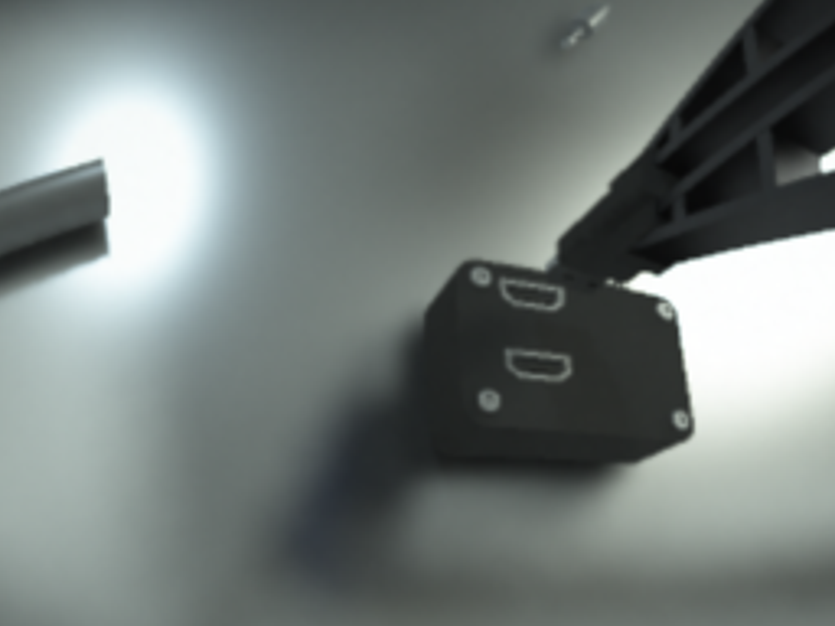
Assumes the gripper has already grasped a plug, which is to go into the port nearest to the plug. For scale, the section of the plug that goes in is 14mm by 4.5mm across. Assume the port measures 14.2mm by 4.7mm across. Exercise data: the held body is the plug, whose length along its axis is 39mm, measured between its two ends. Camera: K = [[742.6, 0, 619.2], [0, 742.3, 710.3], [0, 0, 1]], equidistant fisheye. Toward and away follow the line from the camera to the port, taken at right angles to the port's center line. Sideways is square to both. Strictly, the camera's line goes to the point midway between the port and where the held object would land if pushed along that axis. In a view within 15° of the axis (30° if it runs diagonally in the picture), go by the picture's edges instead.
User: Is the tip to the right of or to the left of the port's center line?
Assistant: right

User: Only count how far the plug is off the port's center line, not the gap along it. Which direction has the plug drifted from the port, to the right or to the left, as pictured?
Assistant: It has drifted to the right.

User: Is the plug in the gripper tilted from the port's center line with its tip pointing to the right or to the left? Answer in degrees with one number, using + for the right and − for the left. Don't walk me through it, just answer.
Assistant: 0

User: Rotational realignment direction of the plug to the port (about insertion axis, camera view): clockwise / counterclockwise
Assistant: counterclockwise

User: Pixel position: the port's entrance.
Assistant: (532, 295)

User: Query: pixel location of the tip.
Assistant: (571, 281)

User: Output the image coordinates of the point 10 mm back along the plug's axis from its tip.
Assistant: (595, 260)

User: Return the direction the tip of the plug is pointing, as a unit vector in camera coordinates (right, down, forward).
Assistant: [-0.55, 0.00, 0.83]

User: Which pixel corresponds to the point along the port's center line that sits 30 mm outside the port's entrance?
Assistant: (603, 230)

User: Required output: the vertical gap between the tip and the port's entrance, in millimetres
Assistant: 9.6 mm

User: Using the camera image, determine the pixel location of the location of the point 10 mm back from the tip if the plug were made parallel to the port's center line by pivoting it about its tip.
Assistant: (595, 260)
